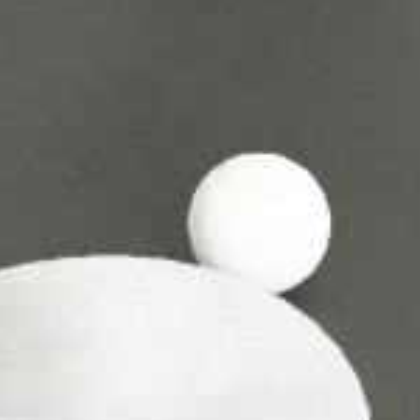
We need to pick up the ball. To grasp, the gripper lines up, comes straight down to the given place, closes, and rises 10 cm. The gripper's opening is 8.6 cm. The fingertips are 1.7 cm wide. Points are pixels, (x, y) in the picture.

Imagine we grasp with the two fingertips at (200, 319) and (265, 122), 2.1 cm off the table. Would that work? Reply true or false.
true
